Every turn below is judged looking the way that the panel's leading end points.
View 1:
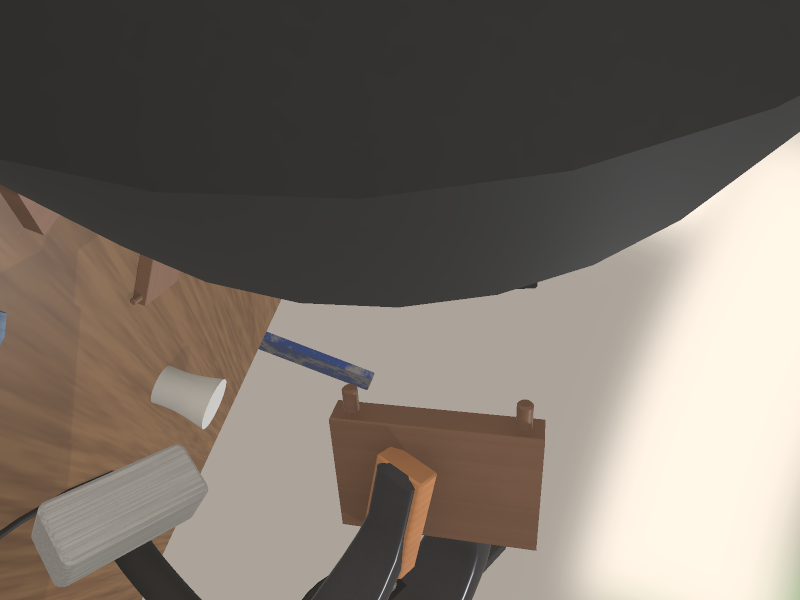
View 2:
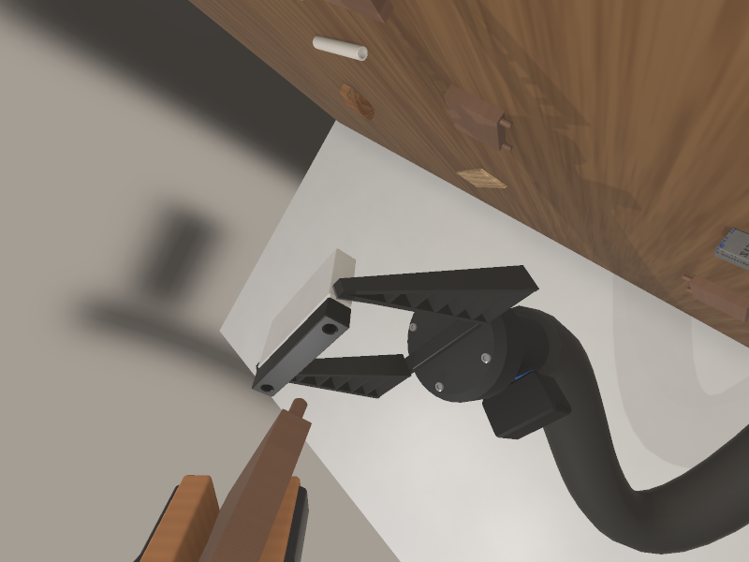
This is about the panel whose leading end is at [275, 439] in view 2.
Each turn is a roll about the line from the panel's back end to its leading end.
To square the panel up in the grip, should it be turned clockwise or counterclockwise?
counterclockwise
